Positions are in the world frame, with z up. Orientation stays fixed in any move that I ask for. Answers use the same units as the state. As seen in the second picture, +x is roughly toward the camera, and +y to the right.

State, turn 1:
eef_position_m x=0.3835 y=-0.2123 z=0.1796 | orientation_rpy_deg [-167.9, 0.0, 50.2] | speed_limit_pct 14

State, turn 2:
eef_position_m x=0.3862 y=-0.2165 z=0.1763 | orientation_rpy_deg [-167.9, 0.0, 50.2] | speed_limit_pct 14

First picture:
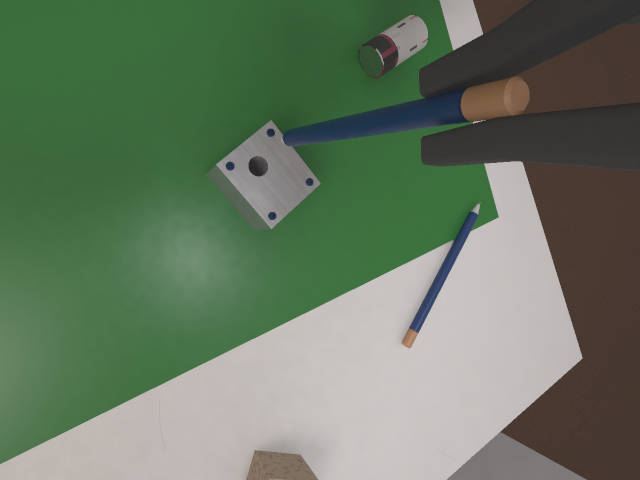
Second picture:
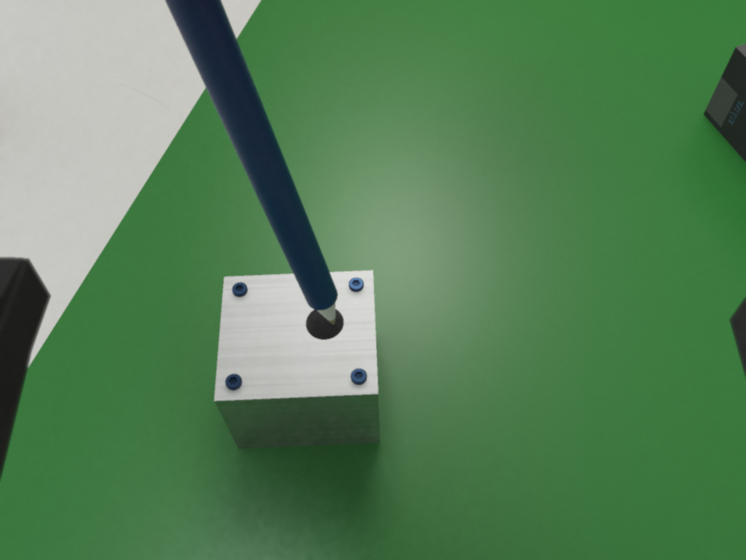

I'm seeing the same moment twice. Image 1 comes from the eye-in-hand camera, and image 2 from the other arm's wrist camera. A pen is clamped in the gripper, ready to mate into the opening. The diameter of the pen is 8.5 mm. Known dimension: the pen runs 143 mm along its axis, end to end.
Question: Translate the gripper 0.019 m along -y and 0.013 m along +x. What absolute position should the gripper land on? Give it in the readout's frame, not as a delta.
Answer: x=0.3992 y=-0.2355 z=0.1763
